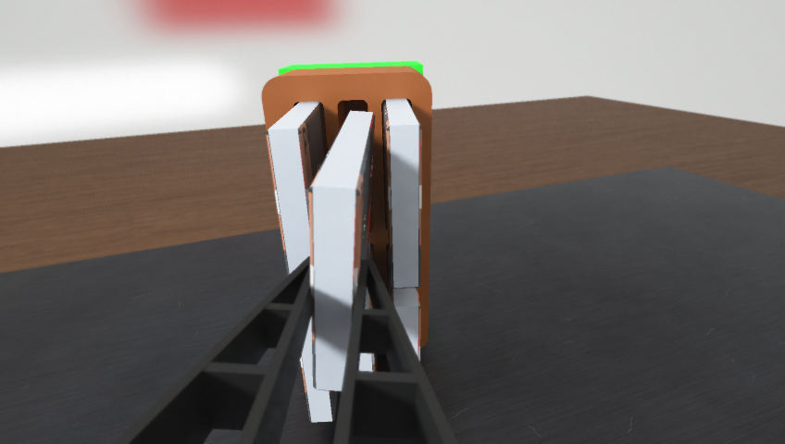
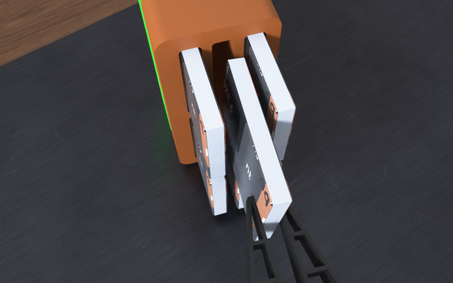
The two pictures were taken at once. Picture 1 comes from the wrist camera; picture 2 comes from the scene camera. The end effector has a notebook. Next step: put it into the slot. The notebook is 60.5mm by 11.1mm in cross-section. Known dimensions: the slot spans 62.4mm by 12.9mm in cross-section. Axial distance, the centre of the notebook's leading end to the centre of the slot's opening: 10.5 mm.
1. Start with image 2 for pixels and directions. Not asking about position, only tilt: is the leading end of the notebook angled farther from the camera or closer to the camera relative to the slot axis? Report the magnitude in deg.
1° closer
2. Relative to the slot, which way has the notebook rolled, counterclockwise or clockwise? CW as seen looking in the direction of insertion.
clockwise
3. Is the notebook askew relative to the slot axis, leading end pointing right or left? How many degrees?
2° right
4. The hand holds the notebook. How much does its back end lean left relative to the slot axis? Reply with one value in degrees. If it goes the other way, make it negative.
2
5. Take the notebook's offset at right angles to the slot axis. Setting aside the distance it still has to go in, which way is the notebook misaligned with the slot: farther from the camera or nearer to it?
Farther
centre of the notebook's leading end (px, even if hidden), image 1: (359, 182)
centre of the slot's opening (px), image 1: (356, 170)
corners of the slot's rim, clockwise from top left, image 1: (336, 100), (367, 99), (373, 232), (347, 233)
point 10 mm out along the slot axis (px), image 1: (355, 178)
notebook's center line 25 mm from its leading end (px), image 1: (354, 205)
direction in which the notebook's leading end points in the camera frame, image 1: [0.01, -0.43, 0.90]
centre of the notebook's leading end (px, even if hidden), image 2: (230, 91)
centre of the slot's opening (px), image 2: (223, 76)
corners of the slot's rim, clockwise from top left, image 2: (211, 44), (234, 38), (233, 101), (215, 106)
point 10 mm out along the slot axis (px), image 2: (228, 88)
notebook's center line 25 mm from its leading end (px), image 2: (241, 126)
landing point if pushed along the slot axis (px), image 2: (226, 77)
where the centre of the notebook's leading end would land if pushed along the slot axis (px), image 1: (359, 174)
